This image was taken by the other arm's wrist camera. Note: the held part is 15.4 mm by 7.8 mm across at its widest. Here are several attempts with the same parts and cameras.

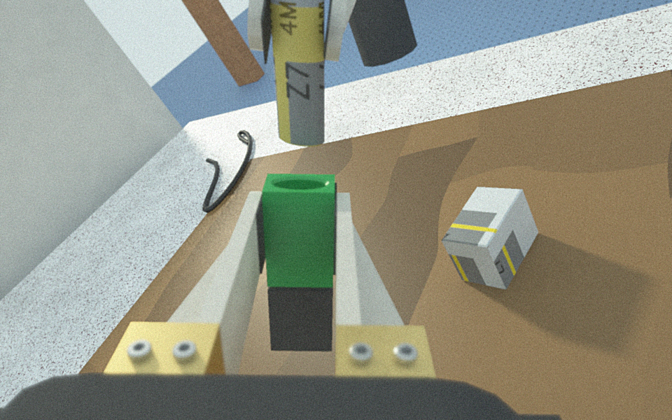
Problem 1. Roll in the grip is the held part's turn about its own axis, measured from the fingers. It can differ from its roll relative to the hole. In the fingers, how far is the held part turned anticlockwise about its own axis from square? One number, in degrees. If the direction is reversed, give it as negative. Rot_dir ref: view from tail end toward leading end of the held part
-12

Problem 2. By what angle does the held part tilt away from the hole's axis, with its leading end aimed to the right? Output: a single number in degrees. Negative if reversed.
1

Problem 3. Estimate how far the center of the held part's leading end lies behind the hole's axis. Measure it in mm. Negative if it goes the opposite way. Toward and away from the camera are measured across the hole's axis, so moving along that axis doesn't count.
13.4
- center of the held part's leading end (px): [301, 141]

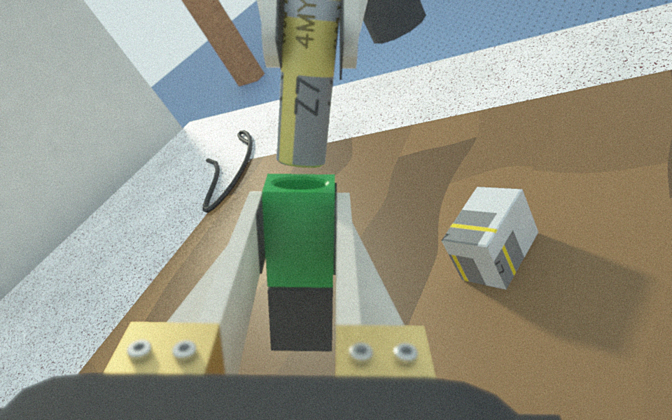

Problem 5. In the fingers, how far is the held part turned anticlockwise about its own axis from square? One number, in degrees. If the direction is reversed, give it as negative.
1

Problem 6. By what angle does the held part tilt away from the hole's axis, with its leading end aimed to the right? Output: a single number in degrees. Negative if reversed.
-5

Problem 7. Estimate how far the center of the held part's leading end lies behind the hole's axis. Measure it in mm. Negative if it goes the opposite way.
5.3
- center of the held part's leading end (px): [300, 164]
